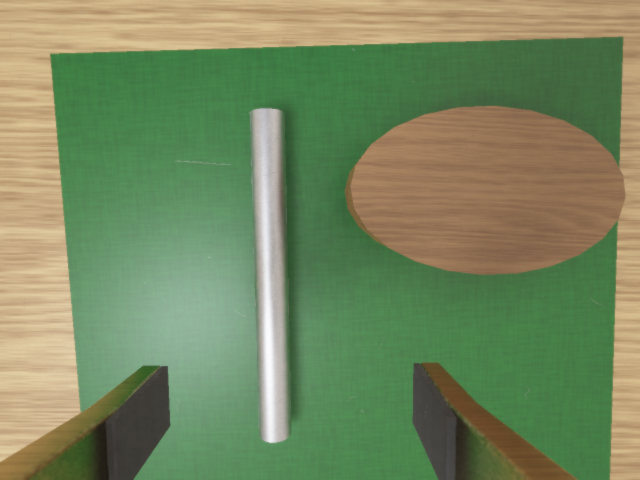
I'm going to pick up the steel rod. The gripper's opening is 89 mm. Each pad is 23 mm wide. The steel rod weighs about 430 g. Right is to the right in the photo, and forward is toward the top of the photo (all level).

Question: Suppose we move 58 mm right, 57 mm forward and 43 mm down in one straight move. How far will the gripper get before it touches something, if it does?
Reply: All the way

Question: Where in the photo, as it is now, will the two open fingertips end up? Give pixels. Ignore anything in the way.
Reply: [325, 233] and [513, 231]
